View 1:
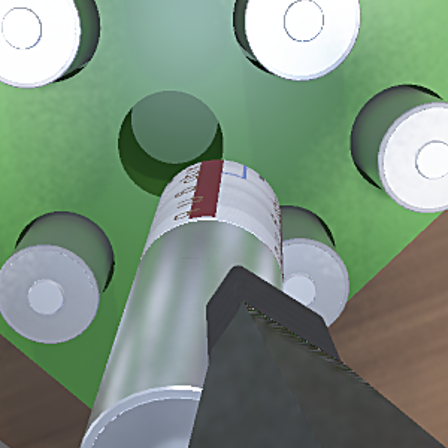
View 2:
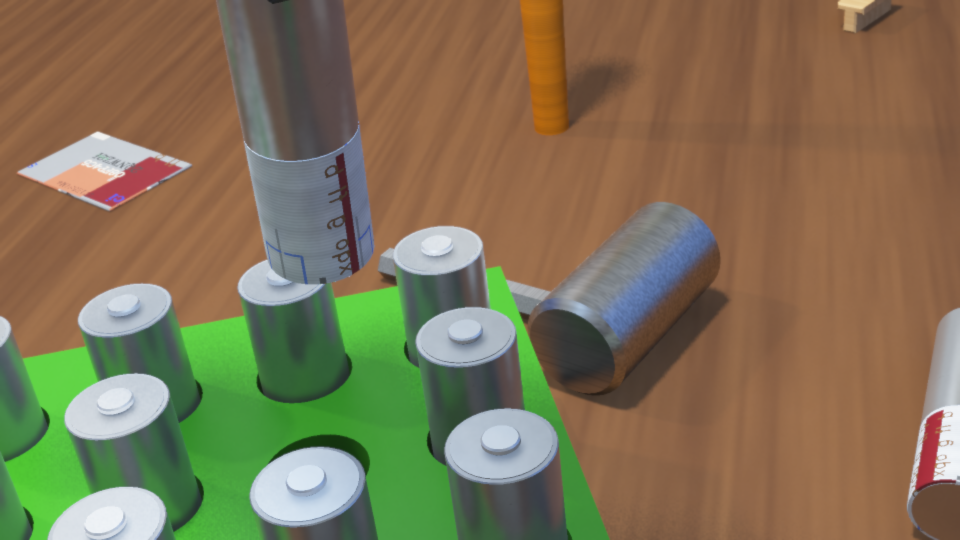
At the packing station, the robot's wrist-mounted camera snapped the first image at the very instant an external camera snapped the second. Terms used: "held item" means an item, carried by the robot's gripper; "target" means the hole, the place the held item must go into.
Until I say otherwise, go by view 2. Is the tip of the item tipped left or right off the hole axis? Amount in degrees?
2° left
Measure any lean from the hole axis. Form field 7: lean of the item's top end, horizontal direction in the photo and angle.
Right, 2°
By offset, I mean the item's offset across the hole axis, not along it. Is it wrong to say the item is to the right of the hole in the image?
No
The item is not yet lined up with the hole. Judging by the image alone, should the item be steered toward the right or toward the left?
Toward the left
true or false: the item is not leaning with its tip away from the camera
false
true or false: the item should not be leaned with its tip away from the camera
true
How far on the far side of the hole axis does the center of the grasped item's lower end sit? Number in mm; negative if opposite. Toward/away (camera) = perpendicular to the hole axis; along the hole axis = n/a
+1.9
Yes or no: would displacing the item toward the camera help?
Yes
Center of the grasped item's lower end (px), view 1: [218, 220]
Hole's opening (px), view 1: [170, 145]
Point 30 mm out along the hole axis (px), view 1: [166, 172]
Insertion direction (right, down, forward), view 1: [0.00, -0.38, 0.92]
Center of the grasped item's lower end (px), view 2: [321, 251]
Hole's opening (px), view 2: [316, 469]
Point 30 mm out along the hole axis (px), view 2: [287, 339]
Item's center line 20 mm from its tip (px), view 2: [305, 154]
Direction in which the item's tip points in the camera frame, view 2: [0.04, 0.76, 0.64]
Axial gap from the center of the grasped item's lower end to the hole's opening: 45.0 mm
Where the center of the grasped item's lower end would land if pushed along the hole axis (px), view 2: [361, 452]
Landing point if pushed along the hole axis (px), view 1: [212, 168]
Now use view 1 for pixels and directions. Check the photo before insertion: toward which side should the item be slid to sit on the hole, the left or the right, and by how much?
The left, 7.9 mm
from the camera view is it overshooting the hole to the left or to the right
to the right
